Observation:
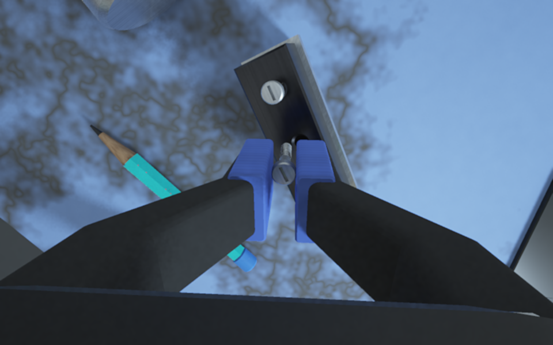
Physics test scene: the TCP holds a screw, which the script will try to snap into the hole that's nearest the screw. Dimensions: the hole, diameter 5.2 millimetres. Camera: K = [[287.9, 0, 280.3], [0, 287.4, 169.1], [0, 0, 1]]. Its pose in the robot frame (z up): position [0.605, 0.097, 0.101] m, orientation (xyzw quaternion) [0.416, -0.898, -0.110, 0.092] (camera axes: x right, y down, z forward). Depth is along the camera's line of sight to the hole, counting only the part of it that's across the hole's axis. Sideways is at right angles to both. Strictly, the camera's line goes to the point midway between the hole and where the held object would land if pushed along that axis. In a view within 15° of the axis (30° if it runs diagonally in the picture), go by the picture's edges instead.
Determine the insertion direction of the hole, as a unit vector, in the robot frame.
[-0.09, -0.31, -0.95]

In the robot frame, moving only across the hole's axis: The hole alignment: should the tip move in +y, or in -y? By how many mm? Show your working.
Move right ≈ 3.6 mm, along [-0.92, -0.33, 0.20]
Move away from the camera ≈ -3.1 mm, along [-0.38, 0.89, -0.26]
y: 3.6 × -0.33 + -3.1 × 0.89 = -3.9 mm
=> -y, 3.9 mm

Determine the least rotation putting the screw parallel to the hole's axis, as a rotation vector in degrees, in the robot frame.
[-8, 7, -2]

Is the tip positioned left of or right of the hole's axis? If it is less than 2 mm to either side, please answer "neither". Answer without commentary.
Left

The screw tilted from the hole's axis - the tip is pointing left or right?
Left

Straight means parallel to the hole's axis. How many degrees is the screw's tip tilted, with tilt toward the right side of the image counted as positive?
-9°

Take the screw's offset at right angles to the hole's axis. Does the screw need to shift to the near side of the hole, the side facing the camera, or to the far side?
near

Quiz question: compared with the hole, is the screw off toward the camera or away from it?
Away from it

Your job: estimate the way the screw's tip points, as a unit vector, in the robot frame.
[0.04, -0.19, -0.98]

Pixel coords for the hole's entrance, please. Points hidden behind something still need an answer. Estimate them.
[300, 142]

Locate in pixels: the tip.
[286, 147]

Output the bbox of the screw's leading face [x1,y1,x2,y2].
[280, 142, 291, 152]

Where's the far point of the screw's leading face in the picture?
[283, 152]

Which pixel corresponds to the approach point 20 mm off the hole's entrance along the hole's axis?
[290, 161]

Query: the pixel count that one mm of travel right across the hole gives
2.6

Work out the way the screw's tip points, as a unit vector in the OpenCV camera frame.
[0.05, -0.41, 0.91]

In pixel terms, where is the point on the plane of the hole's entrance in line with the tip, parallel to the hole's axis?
[288, 144]

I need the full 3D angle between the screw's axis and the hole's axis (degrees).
10 degrees
